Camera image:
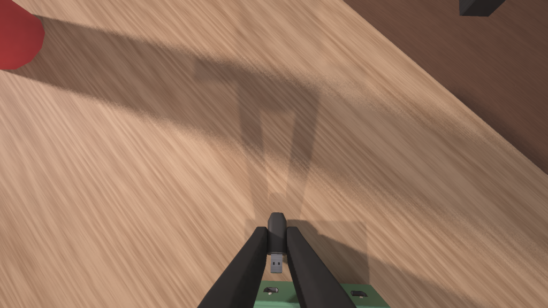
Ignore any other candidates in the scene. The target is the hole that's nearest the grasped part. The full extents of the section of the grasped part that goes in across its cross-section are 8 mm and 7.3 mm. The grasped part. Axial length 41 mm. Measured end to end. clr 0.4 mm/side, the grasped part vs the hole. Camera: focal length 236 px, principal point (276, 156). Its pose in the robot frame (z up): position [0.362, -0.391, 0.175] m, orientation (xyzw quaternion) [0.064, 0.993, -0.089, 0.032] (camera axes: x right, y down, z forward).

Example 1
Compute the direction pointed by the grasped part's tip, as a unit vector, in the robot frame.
[0.11, 0.93, 0.34]
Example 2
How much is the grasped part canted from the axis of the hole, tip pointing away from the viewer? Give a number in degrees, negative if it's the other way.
-20
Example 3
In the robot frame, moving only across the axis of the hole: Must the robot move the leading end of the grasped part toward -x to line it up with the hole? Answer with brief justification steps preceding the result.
Move to the right ≈ -3.4 mm, along [-0.99, 0.13, -0.08]
Move away from the viewer ≈ -0.6 mm, along [0.08, -0.01, -1.00]
x: -3.4 × -0.99 + -0.6 × 0.08 = 3.3 mm
So: no
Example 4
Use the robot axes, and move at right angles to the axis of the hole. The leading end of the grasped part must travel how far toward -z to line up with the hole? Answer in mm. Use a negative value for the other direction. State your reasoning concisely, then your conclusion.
Move to the right ≈ -3.4 mm, along [-0.99, 0.13, -0.08]
Move away from the viewer ≈ -0.6 mm, along [0.08, -0.01, -1.00]
z: -3.4 × -0.08 + -0.6 × -1.0 = 0.9 mm
So: -0.9
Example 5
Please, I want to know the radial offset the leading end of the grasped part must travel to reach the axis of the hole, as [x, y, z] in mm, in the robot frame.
[3.3, -0.4, 0.9]
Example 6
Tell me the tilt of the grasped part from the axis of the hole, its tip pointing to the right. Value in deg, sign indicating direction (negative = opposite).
-1
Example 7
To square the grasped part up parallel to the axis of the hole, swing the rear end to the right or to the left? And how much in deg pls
1° left
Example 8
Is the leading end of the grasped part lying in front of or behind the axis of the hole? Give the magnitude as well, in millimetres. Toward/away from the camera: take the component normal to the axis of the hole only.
0.6 mm behind
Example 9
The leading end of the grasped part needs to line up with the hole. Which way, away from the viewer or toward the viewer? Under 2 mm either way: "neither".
neither
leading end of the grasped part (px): (276, 273)
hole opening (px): (271, 289)
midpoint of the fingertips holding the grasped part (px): (276, 241)
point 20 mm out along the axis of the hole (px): (271, 258)
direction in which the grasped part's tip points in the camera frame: [-0.02, 0.87, -0.50]
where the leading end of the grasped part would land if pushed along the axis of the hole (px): (276, 289)
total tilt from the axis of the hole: 20°
